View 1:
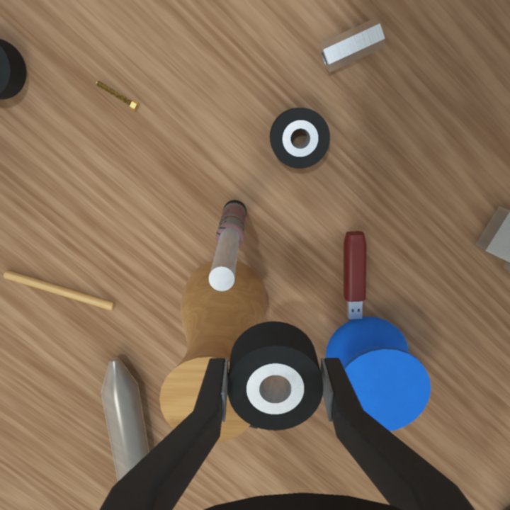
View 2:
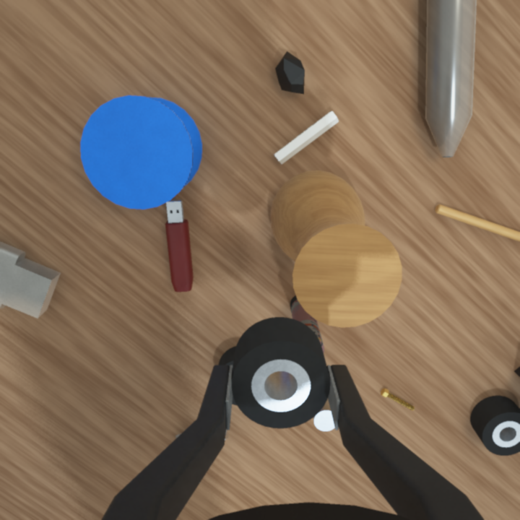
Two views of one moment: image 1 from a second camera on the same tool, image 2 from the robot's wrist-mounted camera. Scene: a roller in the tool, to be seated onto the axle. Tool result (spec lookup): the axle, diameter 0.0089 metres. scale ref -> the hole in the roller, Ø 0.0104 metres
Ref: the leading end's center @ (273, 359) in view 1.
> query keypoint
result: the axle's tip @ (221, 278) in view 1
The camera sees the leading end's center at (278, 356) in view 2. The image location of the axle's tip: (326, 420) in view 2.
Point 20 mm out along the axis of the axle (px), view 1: (217, 300)
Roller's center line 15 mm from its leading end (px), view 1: (274, 382)
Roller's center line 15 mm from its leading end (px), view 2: (280, 379)
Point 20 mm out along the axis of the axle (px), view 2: (333, 456)
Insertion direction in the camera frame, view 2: [0.00, -0.29, 0.96]
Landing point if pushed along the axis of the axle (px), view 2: (278, 350)
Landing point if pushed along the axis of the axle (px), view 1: (272, 353)

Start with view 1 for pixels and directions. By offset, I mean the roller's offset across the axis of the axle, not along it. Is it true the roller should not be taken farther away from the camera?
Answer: Yes

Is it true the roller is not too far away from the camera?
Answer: No

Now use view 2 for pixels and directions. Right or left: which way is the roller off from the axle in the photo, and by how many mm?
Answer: Left, 13 mm

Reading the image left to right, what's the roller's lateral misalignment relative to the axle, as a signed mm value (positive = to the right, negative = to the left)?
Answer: -13 mm
